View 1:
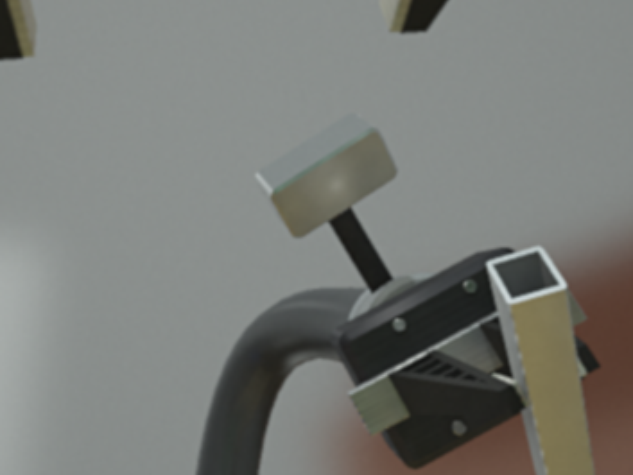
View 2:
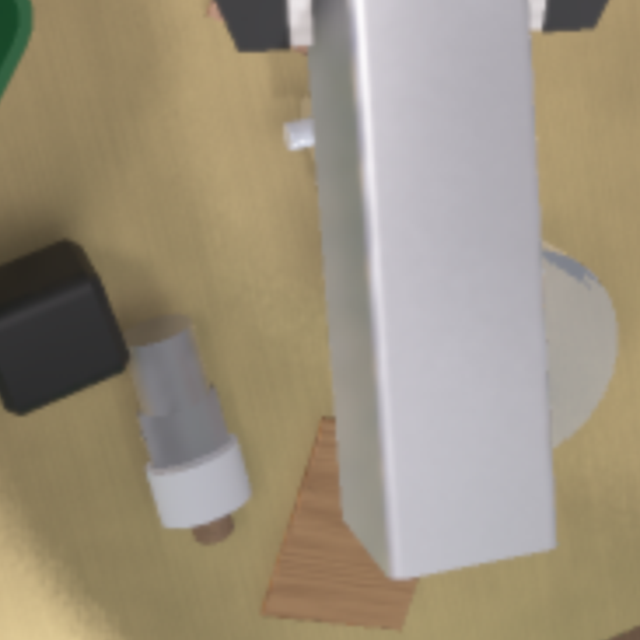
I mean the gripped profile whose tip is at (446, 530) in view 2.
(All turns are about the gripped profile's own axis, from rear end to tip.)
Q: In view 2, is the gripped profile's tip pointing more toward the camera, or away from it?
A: Away
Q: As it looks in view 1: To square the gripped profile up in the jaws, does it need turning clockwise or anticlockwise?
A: Anticlockwise
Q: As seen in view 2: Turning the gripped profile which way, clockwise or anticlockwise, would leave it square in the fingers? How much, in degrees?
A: 14.0° clockwise
